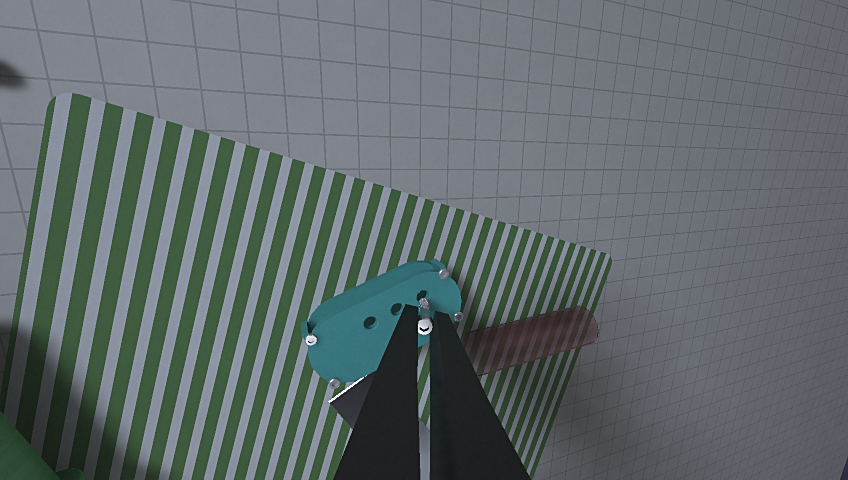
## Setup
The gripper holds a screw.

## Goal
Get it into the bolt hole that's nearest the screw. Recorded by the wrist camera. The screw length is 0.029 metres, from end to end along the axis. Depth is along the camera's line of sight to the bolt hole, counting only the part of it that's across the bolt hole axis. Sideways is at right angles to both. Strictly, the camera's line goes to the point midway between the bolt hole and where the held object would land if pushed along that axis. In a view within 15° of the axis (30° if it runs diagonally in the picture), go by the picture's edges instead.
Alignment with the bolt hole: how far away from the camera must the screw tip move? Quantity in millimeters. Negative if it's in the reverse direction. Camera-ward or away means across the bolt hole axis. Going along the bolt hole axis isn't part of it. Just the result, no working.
-1
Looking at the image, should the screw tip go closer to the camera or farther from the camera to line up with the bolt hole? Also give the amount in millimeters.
closer, 1 mm
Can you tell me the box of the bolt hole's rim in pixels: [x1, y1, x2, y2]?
[417, 290, 429, 302]
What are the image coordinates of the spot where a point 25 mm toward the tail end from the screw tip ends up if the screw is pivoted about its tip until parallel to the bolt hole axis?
x=444, y=324
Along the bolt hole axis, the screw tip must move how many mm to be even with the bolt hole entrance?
3 mm
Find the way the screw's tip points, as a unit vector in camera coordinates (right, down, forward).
[0.00, -0.18, 0.98]
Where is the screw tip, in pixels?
x=424, y=302
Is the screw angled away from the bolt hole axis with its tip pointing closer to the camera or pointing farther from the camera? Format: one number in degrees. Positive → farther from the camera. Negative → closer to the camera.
+15.7
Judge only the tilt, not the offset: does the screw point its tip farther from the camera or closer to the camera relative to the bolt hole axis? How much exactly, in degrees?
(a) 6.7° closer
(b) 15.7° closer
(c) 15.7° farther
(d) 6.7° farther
c
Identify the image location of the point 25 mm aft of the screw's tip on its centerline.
x=424, y=322
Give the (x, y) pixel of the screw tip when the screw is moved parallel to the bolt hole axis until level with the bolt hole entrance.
x=421, y=299
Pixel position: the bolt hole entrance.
x=423, y=296
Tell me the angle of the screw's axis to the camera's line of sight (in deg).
20.4°
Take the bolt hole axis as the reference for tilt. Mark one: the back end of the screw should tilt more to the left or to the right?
right
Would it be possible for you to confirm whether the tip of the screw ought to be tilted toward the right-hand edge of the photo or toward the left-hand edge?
It ought to be tilted toward the left-hand edge.
